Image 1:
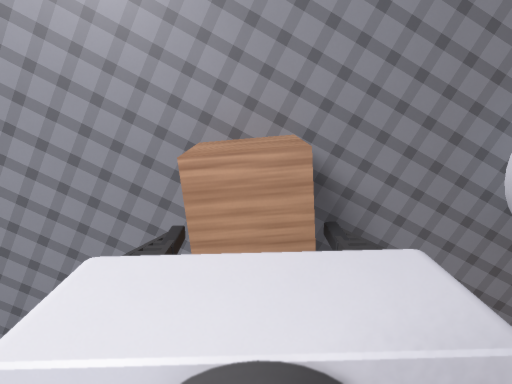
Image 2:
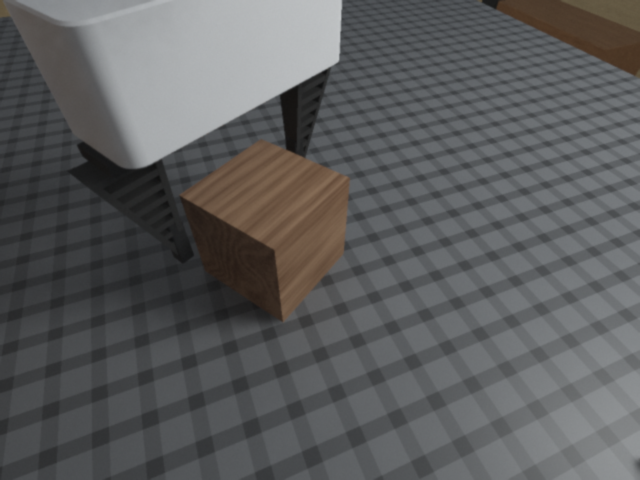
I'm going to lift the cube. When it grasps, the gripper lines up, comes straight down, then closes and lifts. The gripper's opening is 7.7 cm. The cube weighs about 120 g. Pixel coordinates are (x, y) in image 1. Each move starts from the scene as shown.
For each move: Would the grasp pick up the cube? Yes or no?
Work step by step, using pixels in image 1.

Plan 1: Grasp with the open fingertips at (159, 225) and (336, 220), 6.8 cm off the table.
Way in: clear.
Between the pads: nothing. They close 0.9 cm short of it.
Answer: No

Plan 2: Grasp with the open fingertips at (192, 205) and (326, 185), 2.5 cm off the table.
Way in: clear.
The fingers overlap it by 3.4 cm from their tips.
Width at the pads: 5.9 cm
Once gripped, the pads press on it head-on.
Weight: about 120 g
Center of mass: (250, 197), 0.1 cm horizontally from the middle of where it's gripped
The pads can hold that.
Answer: Yes

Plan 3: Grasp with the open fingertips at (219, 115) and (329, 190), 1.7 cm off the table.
Way in: clear.
The fingers overlap it by 4.2 cm from their tips.
They meet a corner or a slope.
That's too steep for friction to hold.
Answer: No
